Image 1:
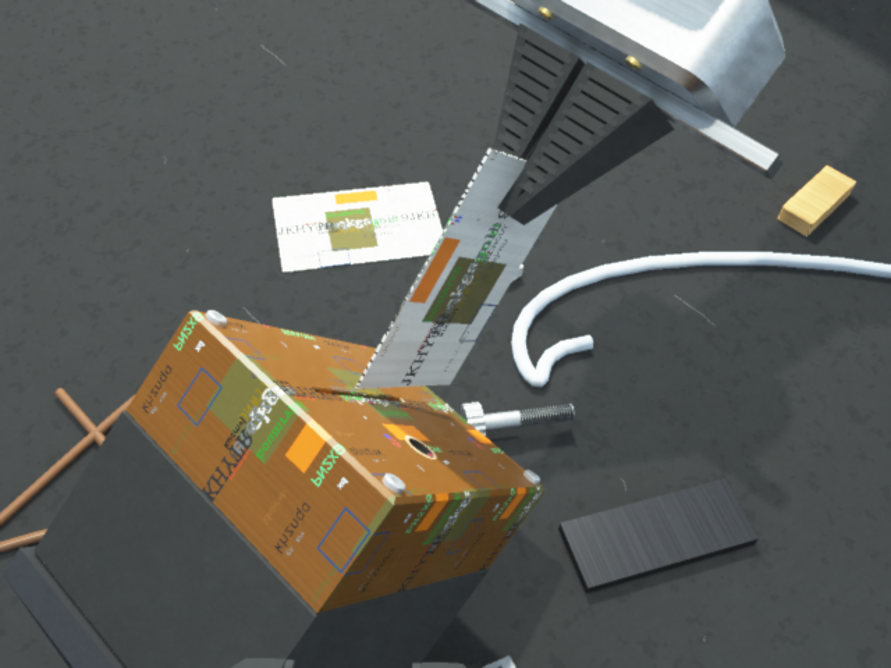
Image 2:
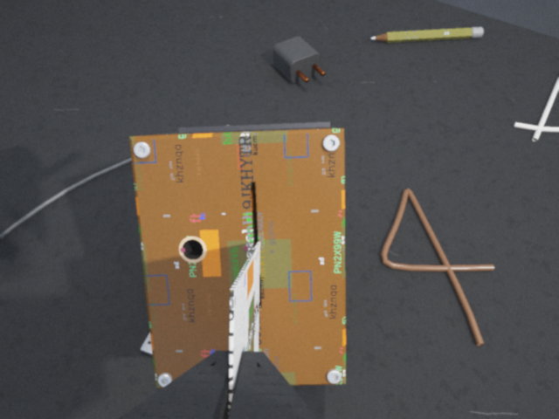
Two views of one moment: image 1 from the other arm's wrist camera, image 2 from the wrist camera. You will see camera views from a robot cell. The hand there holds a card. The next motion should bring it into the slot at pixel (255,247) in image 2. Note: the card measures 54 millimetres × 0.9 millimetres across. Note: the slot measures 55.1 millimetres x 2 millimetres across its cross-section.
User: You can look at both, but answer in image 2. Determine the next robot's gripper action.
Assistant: Swing the card's rear end 9° away from the camera, pivoting on its leading end. Roll it 3° counterclockwise, as seen from its rear end. Move the card 5.9 mm left and 22.9 mm toward the camera. Then guide it straight in.
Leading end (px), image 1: [405, 386]
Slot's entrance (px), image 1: [362, 395]
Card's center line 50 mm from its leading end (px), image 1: [478, 261]
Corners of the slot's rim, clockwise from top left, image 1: [312, 387], [400, 398], [404, 401], [317, 391]
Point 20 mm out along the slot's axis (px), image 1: [396, 344]
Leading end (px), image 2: [258, 305]
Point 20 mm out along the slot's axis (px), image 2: [251, 263]
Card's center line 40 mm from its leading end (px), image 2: [249, 339]
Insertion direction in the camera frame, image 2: [0.02, -0.20, 0.98]
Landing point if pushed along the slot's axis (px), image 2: [259, 300]
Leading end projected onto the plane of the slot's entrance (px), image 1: [396, 398]
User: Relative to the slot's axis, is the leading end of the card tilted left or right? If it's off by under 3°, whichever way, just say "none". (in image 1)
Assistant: Right
